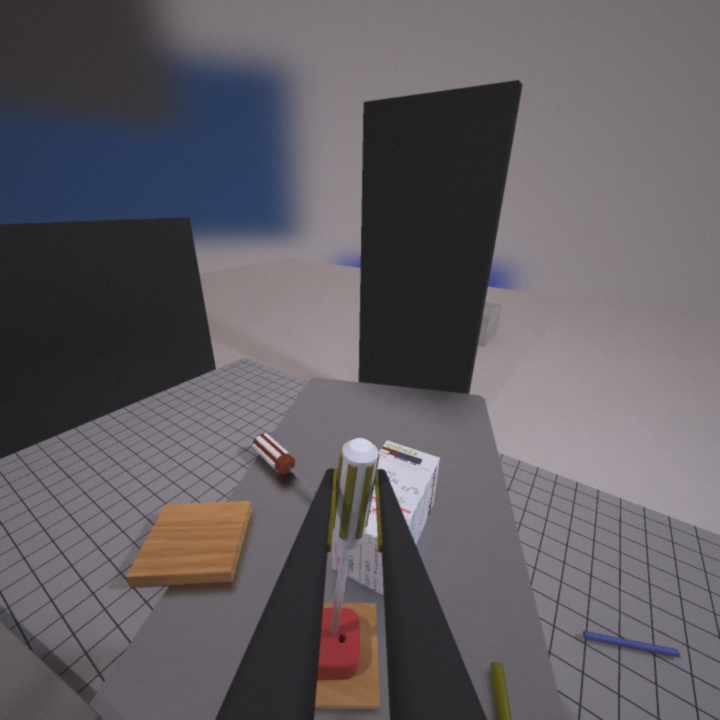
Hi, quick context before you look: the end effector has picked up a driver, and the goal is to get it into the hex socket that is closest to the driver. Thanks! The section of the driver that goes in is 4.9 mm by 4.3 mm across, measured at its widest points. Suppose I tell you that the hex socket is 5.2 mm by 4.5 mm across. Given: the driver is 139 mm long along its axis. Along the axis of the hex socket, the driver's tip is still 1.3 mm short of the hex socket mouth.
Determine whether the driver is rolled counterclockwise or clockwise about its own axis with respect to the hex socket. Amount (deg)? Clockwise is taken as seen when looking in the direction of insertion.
Can't tell exactly from this view: probably between 17° clockwise and 12° counterclockwise. A closer look or another angle would help.

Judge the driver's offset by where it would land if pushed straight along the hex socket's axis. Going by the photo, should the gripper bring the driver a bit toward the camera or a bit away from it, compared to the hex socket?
A bit toward the camera, 3 mm.

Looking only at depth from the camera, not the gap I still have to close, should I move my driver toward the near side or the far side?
Toward the near side.

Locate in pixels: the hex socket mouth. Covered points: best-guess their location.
(342, 638)

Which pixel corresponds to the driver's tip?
(333, 631)

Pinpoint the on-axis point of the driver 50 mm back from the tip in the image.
(341, 577)

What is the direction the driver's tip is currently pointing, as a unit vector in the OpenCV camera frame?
[-0.12, 0.90, 0.42]

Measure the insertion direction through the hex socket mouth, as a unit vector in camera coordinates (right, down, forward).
[-0.02, 0.91, 0.42]

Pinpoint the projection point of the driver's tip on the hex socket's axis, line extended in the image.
(342, 637)

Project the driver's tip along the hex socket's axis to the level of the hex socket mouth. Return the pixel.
(333, 632)
